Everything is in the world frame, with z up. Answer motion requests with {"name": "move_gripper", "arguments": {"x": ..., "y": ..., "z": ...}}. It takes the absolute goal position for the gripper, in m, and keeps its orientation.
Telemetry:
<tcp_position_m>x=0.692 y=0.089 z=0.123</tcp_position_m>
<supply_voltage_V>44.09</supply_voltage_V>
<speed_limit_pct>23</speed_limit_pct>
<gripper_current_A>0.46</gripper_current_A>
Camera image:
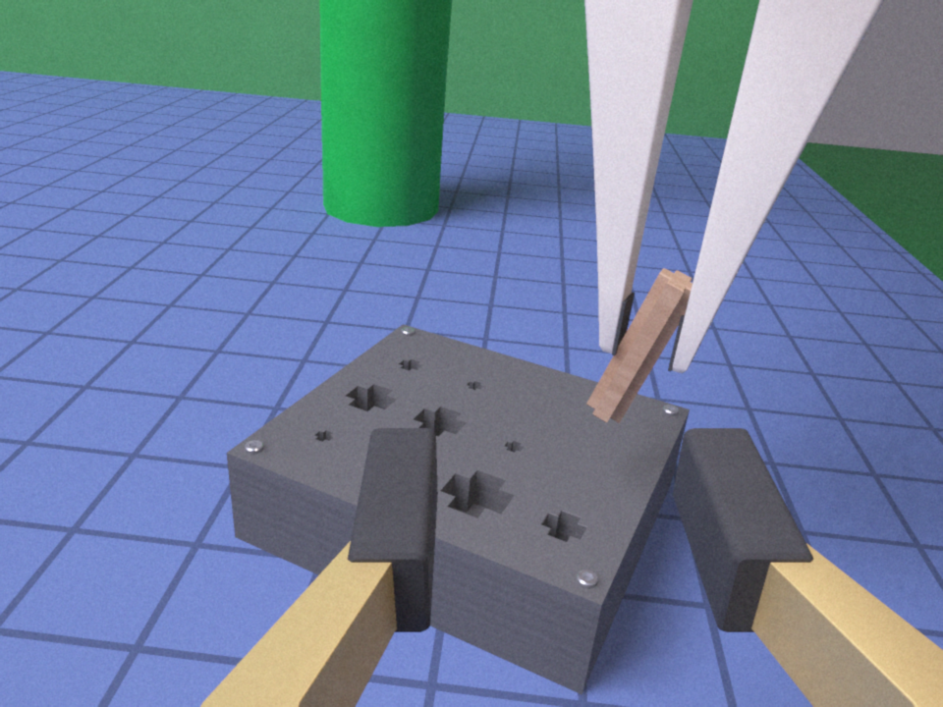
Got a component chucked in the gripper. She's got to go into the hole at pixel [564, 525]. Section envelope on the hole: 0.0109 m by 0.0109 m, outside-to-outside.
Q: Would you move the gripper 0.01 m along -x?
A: {"name": "move_gripper", "arguments": {"x": 0.682, "y": 0.089, "z": 0.123}}
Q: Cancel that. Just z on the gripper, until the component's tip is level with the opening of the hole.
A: {"name": "move_gripper", "arguments": {"x": 0.692, "y": 0.089, "z": 0.095}}
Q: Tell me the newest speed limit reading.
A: 23%
